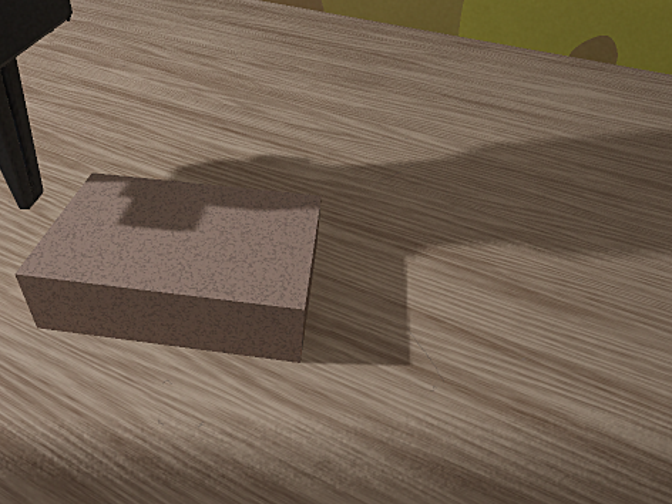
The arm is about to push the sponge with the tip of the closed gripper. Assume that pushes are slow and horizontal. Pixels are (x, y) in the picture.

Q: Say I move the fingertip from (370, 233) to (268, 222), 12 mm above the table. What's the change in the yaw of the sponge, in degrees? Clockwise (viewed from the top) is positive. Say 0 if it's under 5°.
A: -11
